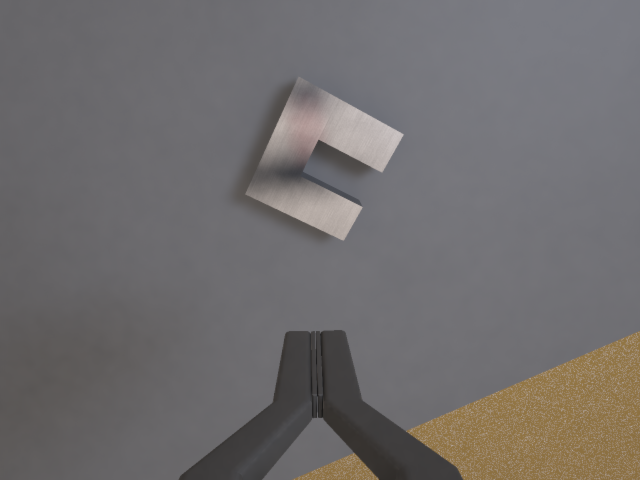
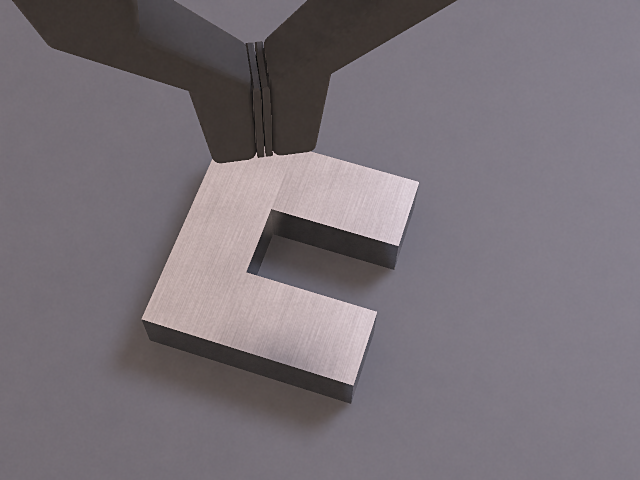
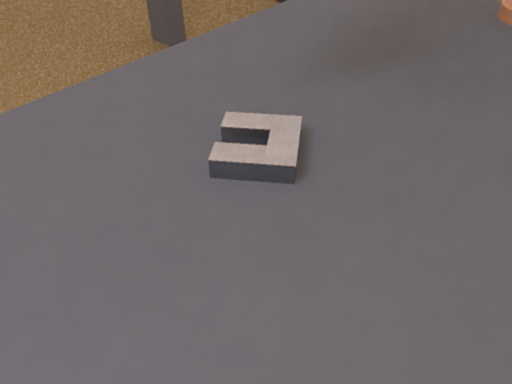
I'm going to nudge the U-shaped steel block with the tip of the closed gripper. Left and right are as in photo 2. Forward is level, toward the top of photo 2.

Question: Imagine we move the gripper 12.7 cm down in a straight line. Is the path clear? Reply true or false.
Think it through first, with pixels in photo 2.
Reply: Path of the gripper's tip: (261, 135) to (280, 367)
Height above the table: 13.9 cm to 1.1 cm
After 12.1 cm, a finger hits the U-shaped steel block at (307, 371).
Answer: false
